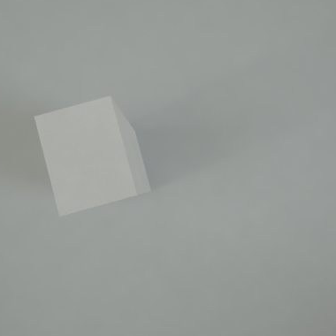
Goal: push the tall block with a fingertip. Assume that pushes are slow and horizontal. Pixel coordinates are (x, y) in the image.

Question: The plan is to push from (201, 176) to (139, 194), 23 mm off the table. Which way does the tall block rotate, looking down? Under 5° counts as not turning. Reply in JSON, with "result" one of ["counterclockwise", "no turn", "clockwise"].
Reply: {"result": "clockwise"}
